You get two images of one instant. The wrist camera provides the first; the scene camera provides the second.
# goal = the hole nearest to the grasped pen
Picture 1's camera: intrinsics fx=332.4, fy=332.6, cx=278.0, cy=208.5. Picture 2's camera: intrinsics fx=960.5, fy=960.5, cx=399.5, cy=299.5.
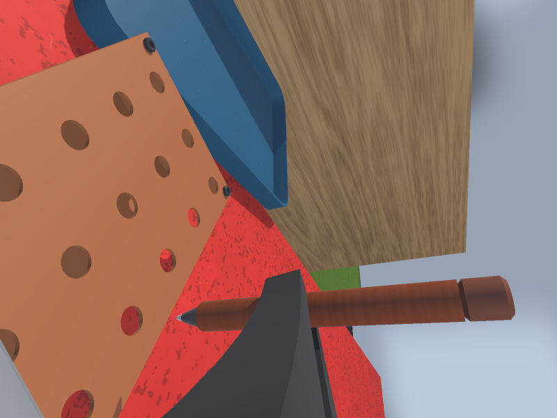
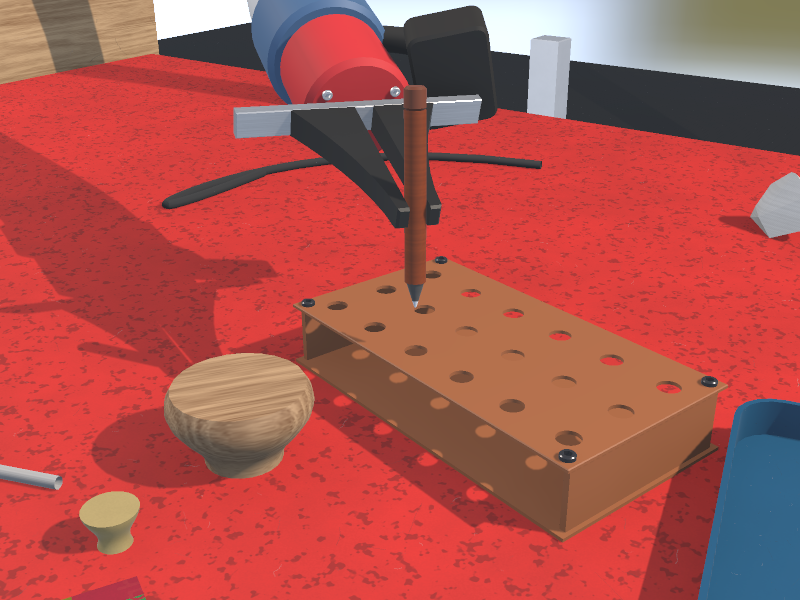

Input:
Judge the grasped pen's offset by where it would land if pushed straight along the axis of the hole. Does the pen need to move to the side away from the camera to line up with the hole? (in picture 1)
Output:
Yes
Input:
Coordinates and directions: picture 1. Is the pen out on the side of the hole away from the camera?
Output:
No
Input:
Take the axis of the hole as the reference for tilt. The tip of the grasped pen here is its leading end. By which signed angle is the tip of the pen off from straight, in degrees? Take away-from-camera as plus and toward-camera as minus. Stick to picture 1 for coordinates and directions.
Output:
+5°
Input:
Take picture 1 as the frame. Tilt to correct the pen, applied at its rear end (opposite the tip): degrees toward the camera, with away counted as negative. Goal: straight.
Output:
-5°
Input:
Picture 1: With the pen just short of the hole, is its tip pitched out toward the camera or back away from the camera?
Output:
Back away from the camera
